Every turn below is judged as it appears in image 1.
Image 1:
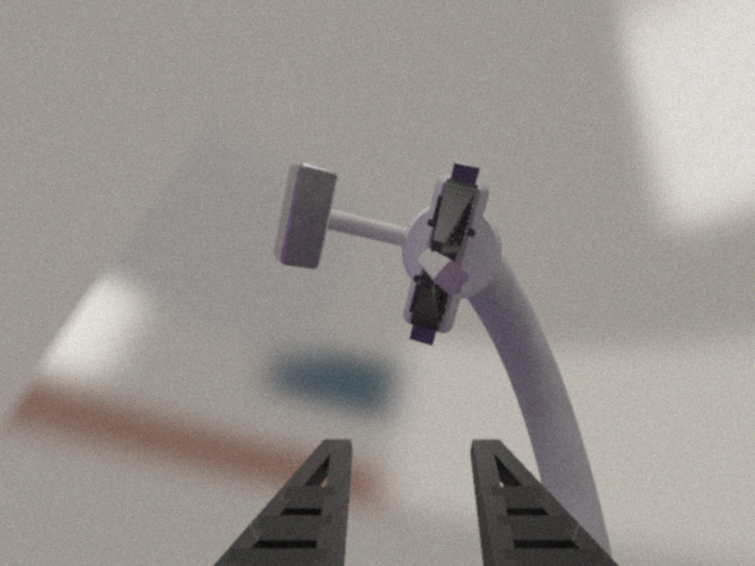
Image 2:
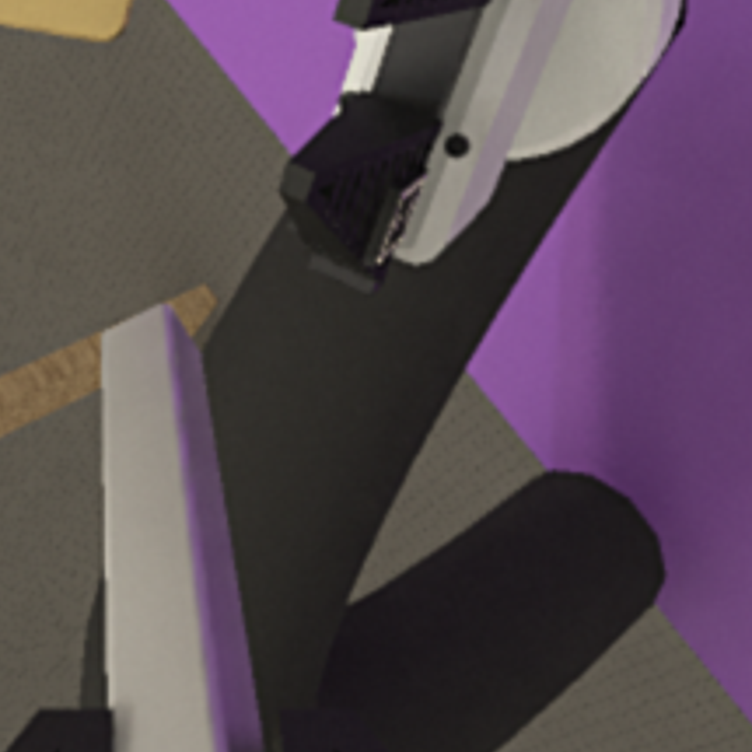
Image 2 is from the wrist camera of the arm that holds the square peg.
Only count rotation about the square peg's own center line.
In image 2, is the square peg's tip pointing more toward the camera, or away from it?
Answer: away
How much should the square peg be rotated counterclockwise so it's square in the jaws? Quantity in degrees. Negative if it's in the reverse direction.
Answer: 28
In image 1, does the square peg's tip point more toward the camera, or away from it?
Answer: toward
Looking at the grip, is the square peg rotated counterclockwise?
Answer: no
